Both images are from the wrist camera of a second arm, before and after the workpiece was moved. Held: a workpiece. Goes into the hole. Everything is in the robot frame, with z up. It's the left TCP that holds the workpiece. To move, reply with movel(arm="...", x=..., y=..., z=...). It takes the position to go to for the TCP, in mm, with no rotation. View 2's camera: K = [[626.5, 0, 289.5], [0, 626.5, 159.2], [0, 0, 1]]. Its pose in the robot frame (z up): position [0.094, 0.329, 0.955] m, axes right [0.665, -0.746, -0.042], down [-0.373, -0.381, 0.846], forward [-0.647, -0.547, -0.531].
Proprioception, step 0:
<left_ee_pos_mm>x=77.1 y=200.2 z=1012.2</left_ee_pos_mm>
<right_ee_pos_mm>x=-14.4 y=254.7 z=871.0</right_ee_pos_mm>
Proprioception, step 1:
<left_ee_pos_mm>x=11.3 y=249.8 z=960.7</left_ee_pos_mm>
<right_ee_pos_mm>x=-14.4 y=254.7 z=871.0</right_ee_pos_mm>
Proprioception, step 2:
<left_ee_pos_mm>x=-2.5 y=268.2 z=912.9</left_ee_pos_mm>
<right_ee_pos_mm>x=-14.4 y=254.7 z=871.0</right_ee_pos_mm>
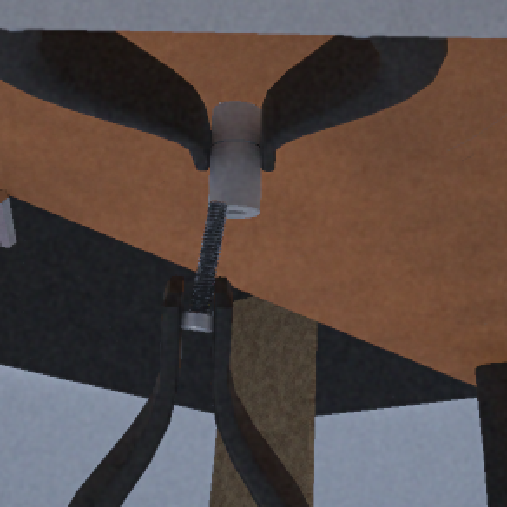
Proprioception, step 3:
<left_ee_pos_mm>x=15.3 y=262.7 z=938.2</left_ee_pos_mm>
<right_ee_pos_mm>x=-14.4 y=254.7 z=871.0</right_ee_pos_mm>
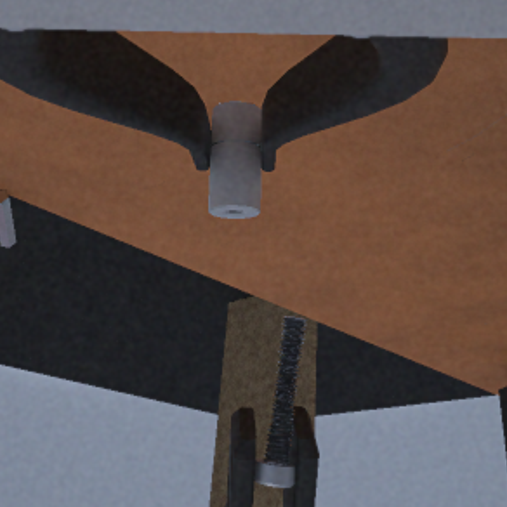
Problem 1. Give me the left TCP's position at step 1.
x=11.3 y=249.8 z=960.7
